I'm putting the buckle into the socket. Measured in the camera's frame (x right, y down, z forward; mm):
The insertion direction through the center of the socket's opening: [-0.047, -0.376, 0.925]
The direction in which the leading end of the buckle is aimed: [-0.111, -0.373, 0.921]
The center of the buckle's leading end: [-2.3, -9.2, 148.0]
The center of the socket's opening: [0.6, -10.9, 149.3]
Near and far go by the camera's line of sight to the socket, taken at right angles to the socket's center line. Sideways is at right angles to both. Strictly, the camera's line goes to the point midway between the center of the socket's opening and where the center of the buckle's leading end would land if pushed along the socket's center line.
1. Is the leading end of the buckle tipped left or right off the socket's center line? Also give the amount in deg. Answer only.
Left, 4 degrees
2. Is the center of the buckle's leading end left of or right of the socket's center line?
Left
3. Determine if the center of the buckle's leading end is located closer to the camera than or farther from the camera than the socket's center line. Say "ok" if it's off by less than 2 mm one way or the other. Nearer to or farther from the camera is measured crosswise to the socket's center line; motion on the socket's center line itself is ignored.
ok
